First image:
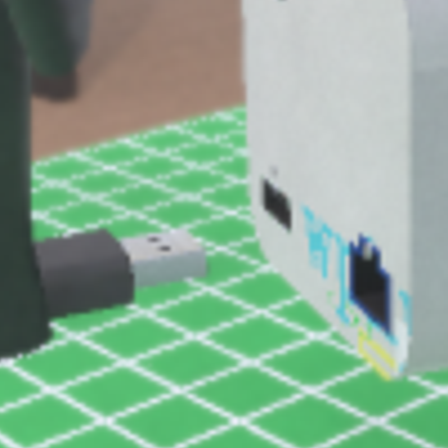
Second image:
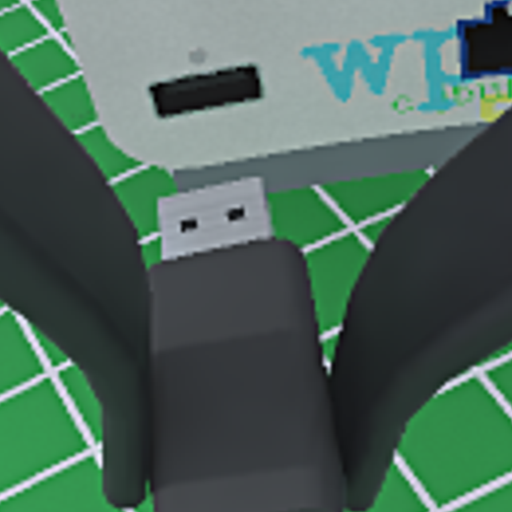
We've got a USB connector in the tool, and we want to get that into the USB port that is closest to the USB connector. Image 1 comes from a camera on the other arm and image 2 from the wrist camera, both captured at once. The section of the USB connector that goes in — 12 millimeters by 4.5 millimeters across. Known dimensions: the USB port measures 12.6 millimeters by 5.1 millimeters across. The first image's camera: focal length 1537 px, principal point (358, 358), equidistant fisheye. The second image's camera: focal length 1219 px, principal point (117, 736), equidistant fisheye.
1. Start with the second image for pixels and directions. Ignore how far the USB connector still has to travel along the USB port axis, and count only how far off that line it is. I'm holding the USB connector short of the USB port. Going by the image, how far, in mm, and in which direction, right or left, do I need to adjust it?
1 mm, right
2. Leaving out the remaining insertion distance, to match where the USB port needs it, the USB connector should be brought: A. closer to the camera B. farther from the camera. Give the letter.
A
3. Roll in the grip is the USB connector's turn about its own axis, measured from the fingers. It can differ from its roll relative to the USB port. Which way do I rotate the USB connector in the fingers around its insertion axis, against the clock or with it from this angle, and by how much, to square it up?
With the clock, 18°
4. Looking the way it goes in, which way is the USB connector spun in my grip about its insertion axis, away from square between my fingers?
Counterclockwise
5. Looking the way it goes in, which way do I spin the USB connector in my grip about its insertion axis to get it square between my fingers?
Clockwise
